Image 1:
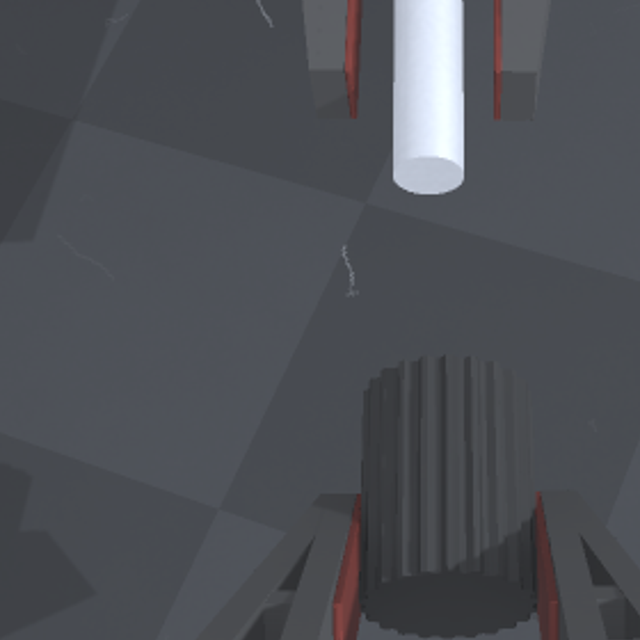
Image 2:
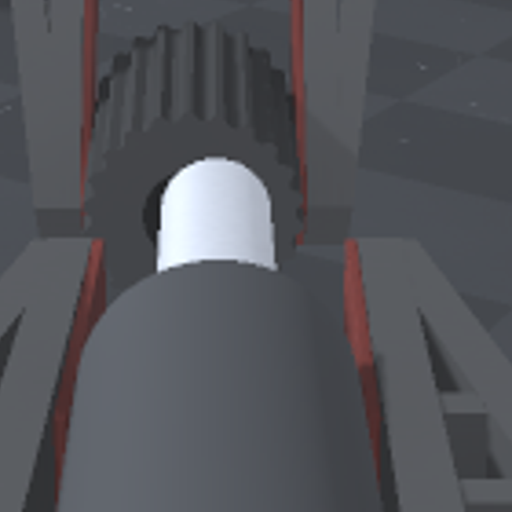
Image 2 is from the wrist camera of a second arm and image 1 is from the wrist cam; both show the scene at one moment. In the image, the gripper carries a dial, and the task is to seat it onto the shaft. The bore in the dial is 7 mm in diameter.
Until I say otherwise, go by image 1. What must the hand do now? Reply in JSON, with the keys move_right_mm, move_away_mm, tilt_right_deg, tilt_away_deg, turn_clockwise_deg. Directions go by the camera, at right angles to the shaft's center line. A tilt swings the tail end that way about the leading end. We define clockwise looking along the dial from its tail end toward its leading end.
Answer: {"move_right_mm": -1.7, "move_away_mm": -6.1, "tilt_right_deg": 0, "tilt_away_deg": 6, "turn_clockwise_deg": 0}
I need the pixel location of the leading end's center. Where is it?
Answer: (447, 398)
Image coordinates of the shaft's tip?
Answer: (428, 175)
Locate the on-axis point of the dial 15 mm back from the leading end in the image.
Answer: (448, 546)
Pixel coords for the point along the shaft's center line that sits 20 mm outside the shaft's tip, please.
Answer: (429, 370)
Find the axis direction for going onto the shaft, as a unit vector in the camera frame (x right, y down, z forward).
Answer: [-0.02, -0.92, 0.39]
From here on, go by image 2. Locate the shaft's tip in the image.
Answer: (215, 211)
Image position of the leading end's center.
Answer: (193, 216)
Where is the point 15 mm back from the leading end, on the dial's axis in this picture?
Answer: (193, 140)
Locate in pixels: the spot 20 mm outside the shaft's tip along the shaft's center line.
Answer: (214, 131)
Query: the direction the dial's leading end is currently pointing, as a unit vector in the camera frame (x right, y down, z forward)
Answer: [0.02, 0.33, -0.94]
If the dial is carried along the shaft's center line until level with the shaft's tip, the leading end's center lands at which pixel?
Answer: (191, 307)
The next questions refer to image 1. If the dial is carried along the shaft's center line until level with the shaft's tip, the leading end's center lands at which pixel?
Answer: (446, 209)
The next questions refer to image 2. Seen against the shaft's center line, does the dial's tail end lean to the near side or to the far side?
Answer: Near side
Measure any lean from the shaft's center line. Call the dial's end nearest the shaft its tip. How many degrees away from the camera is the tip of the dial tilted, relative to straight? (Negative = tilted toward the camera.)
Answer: 6°
